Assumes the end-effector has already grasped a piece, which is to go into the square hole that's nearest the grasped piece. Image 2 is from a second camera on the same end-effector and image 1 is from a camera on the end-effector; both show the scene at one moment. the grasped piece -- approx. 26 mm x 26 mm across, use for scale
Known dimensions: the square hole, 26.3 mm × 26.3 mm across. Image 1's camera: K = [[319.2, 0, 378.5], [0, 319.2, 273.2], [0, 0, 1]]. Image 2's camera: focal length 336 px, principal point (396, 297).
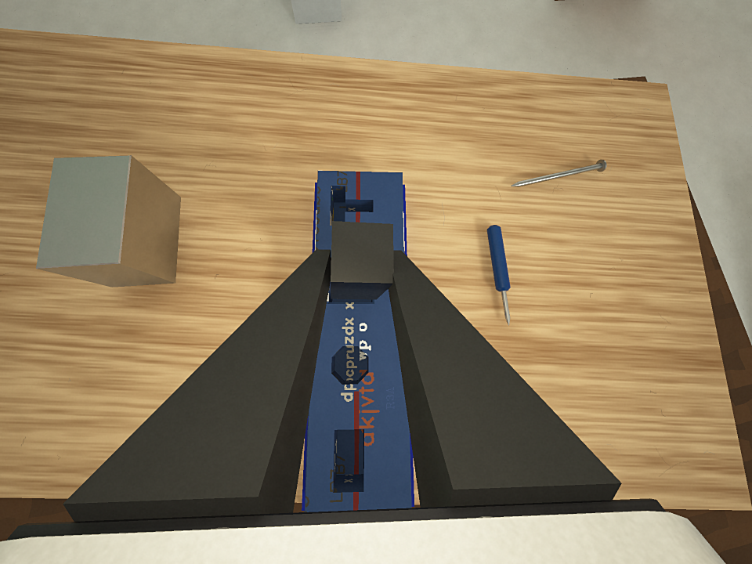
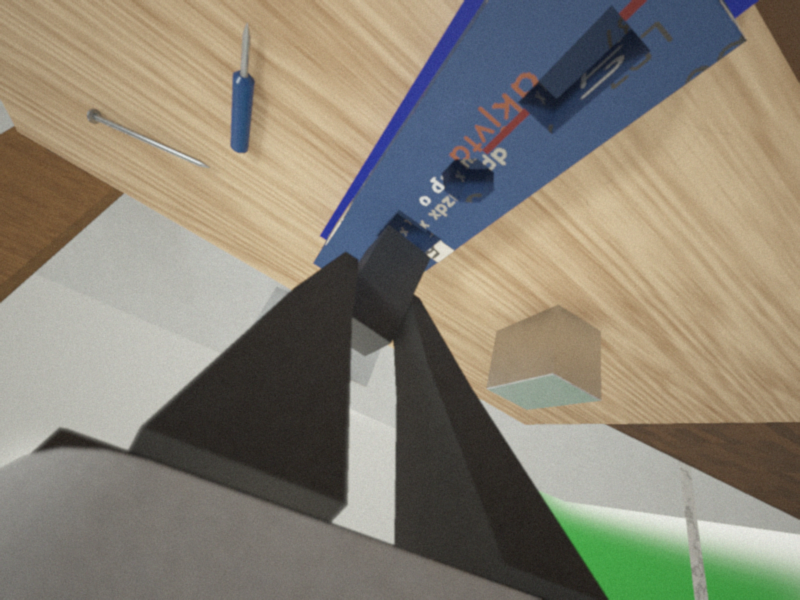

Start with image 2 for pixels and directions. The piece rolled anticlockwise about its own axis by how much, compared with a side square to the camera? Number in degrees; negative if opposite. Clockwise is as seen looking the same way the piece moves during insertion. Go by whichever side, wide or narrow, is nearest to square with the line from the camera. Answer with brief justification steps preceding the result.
Across its tip, its midline runs from (376, 238) to (416, 268)
Square to the camera, that would run from (374, 241) to (419, 266)
So it's rolled about 12° clockwise
Answer: -12
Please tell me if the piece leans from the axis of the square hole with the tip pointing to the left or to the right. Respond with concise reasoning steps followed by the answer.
Tip at (397, 253)
50 mm back along its center line: (354, 332)
If it were straight, that would be at (362, 337)
The difference has a component of 9.6 px to the left
At about 2.31 px/mm, that's 9.6 / 2.31 = 4.2 mm
Its tail end leans asin(4.2 / 50) = 5° that way, so its tip points to the right
Answer: right
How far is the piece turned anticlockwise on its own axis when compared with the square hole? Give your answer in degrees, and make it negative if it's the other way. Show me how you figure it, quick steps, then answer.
Across its tip, its midline runs from (376, 238) to (416, 268)
Matched to the square hole, that would run from (376, 238) to (416, 268)
So it's rolled about 0°
Answer: 0
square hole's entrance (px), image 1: (351, 280)
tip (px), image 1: (353, 276)
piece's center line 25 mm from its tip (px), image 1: (357, 266)
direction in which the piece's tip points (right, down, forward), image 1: [-0.15, 0.21, 0.97]
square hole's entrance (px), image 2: (407, 238)
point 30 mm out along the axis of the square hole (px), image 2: (389, 282)
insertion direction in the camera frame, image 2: [0.31, -0.80, 0.51]
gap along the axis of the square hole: 12.4 mm
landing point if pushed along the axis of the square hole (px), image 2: (404, 236)
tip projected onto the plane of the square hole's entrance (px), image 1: (354, 281)
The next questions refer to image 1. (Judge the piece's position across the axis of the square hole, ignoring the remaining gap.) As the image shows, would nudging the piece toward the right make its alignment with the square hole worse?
Yes
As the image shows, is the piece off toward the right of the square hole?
Yes
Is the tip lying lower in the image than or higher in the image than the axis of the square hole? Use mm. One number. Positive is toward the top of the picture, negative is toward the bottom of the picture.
-0.2
